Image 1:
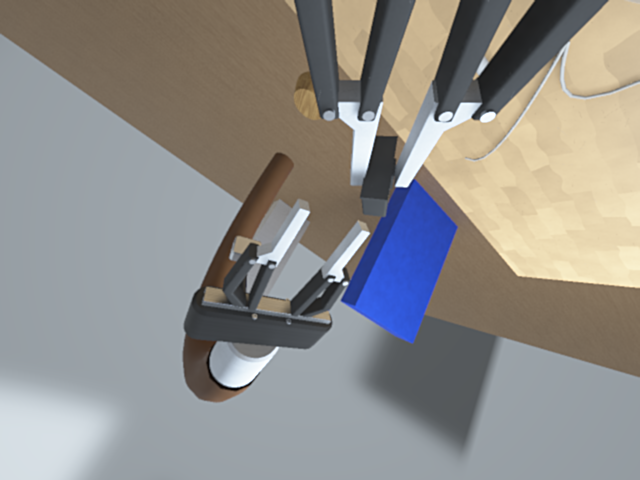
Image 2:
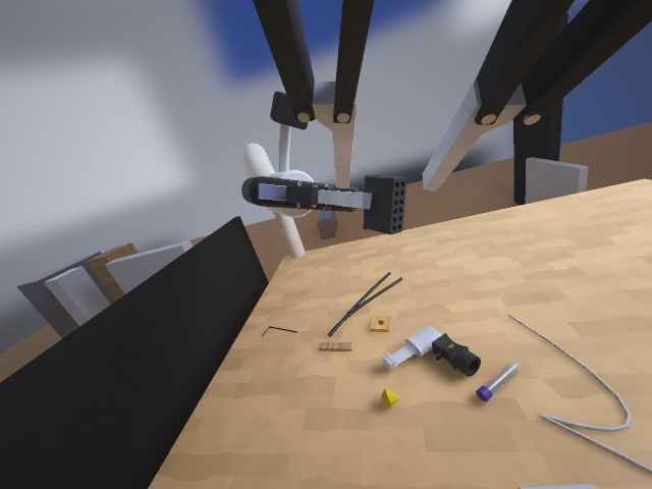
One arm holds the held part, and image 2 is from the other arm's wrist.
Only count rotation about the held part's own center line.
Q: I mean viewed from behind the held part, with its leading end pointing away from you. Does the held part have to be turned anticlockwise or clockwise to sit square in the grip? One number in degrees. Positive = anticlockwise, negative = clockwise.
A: 9

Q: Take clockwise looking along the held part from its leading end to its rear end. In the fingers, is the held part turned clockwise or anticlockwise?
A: Anticlockwise
